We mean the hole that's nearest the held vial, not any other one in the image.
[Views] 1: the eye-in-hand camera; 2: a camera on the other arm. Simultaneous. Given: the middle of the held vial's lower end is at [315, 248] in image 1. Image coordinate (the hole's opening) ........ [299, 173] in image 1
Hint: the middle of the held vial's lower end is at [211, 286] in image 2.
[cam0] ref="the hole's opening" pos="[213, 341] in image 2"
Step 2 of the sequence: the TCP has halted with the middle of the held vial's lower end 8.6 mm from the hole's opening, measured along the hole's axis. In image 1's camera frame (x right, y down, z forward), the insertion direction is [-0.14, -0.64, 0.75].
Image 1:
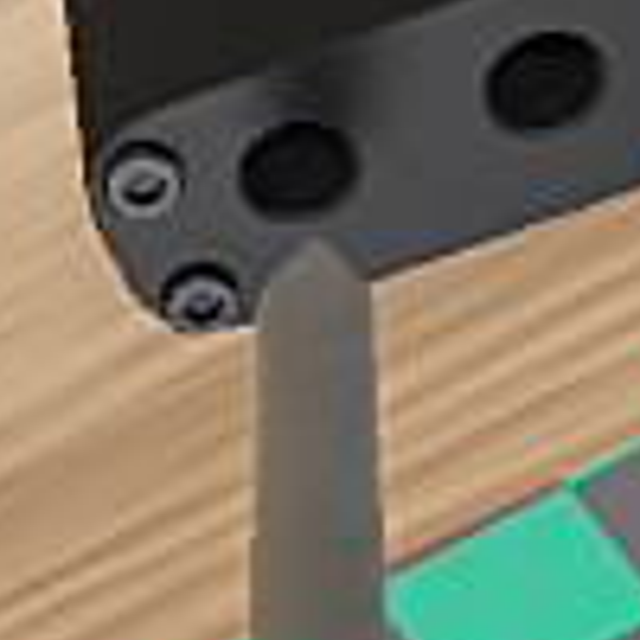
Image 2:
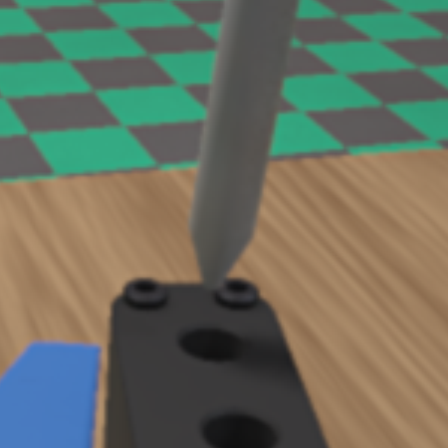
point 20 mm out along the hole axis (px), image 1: [337, 327]
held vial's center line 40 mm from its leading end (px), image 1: [318, 601]
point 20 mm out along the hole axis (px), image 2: [229, 211]
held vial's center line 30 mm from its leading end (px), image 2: [251, 62]
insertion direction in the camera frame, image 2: [-0.05, 0.79, 0.61]
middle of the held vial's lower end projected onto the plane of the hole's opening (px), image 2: [204, 340]
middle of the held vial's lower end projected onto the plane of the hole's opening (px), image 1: [299, 185]

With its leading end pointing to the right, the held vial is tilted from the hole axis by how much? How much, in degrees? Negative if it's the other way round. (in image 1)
8

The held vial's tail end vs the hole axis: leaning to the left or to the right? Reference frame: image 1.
left

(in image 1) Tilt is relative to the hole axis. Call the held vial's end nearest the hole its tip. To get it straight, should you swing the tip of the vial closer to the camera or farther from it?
closer

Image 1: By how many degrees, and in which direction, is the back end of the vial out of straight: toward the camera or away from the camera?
4°, toward the camera

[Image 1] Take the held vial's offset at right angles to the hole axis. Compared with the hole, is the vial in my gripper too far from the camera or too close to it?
It's too far from the camera.
